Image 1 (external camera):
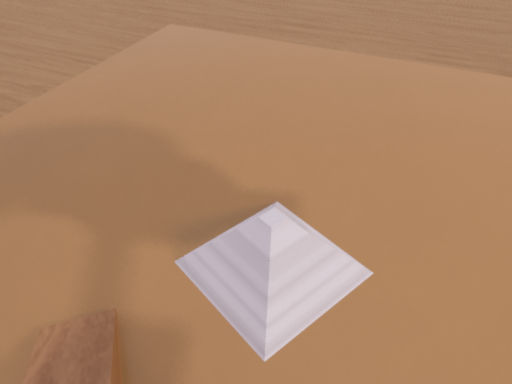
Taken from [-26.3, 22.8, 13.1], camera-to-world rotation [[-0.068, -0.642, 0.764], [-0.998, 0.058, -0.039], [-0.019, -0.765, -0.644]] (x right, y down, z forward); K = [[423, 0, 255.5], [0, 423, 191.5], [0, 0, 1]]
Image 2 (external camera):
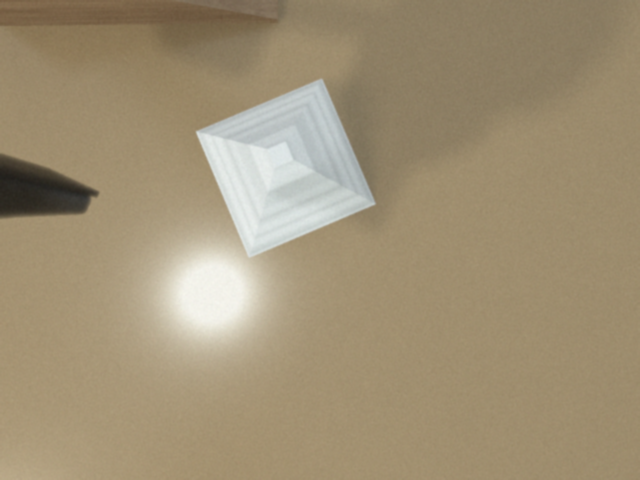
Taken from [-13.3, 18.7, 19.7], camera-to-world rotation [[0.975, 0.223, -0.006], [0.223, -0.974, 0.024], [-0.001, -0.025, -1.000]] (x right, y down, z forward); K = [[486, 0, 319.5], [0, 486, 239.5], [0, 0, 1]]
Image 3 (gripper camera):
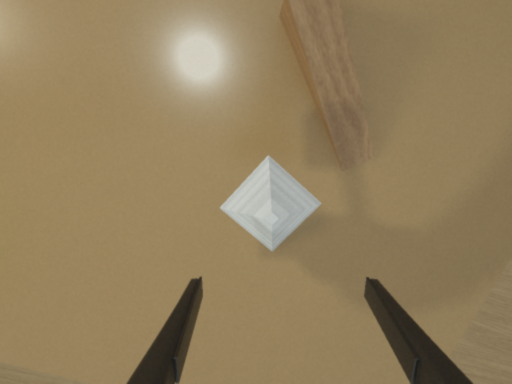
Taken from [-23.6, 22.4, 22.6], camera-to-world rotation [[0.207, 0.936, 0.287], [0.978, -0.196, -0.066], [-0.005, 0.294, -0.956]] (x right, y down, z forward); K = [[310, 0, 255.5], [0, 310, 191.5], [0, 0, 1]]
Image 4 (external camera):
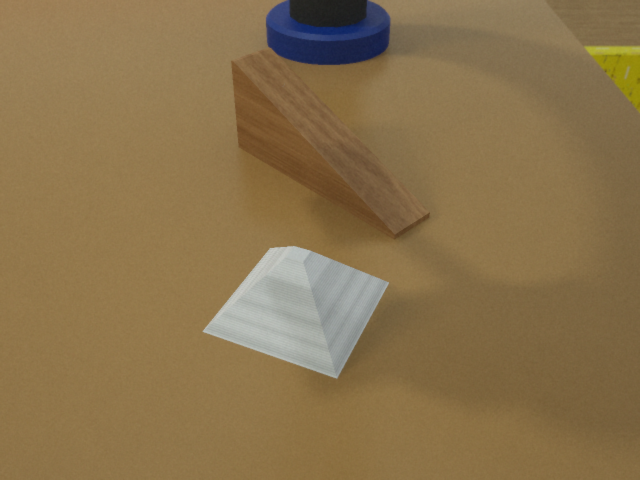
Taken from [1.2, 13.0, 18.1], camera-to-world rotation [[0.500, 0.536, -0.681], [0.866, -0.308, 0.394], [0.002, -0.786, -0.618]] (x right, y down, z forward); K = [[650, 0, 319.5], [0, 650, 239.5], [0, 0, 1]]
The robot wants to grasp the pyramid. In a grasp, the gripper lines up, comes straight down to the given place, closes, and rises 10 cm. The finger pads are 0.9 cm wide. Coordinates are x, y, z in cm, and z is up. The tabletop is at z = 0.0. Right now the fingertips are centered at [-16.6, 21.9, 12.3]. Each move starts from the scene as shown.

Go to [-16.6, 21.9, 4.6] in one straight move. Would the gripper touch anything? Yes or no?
No

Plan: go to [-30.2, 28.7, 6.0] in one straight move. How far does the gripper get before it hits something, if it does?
All the way
